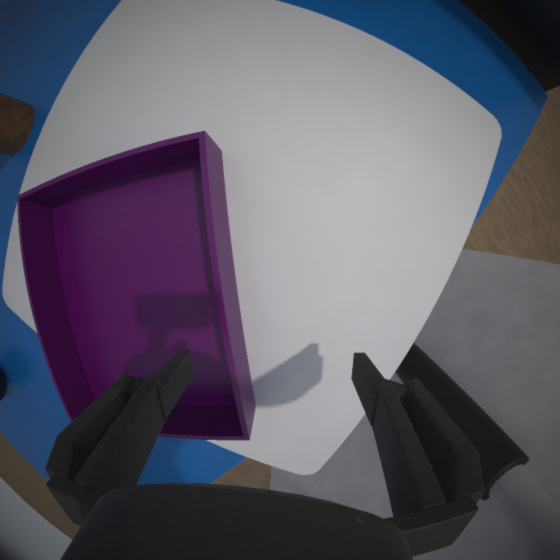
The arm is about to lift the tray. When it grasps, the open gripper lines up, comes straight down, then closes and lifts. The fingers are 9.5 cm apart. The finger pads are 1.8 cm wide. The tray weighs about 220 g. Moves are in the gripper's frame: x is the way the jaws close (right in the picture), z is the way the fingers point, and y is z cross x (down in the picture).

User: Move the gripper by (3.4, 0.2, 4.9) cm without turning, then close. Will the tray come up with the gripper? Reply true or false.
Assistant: false
